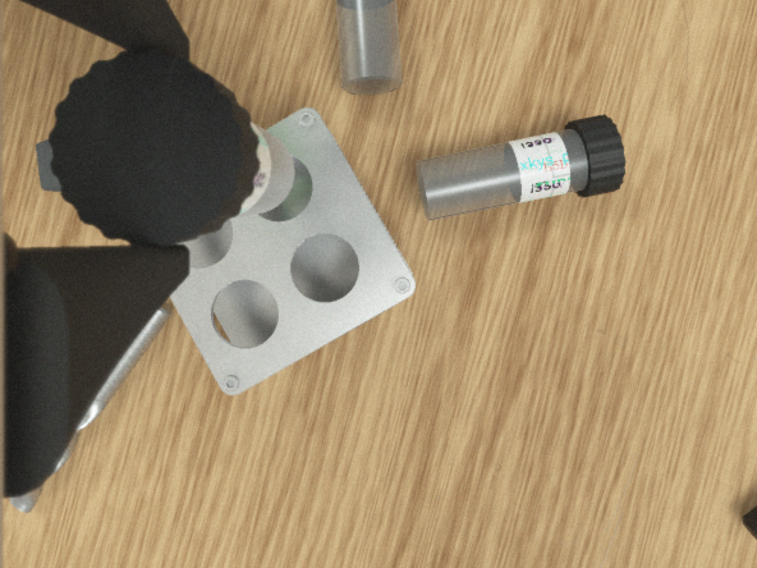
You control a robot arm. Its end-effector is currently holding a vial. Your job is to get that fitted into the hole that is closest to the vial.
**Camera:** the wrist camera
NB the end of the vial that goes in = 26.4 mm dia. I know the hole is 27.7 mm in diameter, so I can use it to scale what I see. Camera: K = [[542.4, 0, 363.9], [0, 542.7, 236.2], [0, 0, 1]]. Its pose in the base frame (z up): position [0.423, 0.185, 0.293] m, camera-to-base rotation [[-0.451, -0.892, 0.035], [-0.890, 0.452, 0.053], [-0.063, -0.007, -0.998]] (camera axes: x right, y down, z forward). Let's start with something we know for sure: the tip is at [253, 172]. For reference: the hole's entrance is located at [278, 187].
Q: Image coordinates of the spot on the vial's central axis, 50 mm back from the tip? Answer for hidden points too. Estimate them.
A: [203, 161]
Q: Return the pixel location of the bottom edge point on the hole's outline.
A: [278, 221]
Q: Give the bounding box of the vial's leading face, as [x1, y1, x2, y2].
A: [216, 134, 290, 209]
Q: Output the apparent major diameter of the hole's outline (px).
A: 69 px
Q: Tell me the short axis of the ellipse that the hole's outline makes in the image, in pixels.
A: 68 px
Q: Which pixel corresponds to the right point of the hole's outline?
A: [312, 186]
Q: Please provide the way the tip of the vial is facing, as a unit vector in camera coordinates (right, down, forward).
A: [0.02, -0.07, 1.00]
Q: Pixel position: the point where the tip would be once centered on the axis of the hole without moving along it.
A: [246, 173]
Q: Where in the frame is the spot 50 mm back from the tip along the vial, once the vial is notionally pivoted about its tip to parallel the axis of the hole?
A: [193, 143]
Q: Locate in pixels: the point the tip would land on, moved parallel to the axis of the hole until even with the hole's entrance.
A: [283, 186]
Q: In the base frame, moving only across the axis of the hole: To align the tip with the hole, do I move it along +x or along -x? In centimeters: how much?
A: +x, 0.1 cm
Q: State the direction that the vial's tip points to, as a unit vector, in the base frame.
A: [0.09, 0.00, -1.00]
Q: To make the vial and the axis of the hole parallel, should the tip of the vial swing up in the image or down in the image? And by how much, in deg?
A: down, 4.5°
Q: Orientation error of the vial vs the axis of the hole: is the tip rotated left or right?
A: left
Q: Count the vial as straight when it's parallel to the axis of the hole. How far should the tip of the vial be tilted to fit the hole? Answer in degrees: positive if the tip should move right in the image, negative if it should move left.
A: +2.4°
